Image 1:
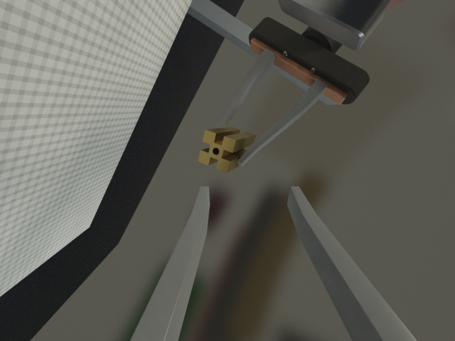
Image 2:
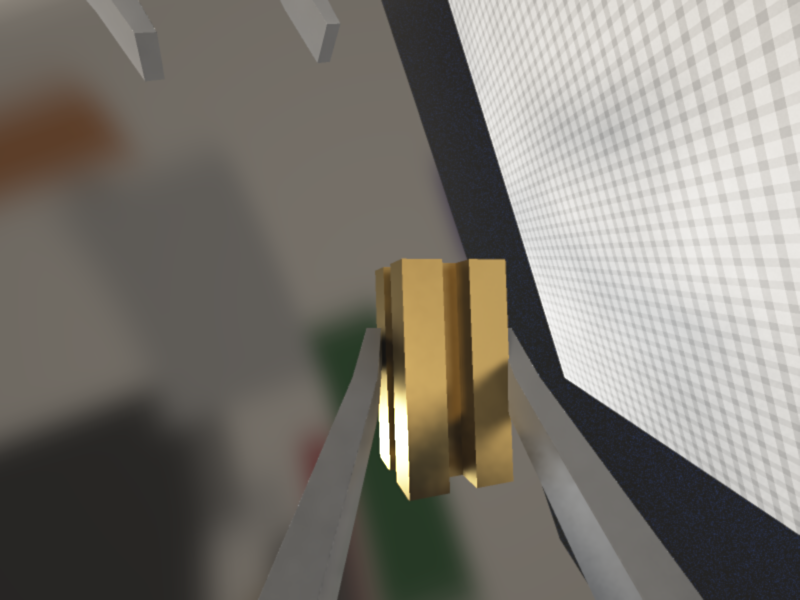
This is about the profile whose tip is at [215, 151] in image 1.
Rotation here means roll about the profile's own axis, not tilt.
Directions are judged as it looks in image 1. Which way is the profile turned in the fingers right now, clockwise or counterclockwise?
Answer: counterclockwise

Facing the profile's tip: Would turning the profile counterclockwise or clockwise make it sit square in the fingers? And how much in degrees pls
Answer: clockwise, 17 degrees

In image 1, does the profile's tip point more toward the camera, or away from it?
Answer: toward
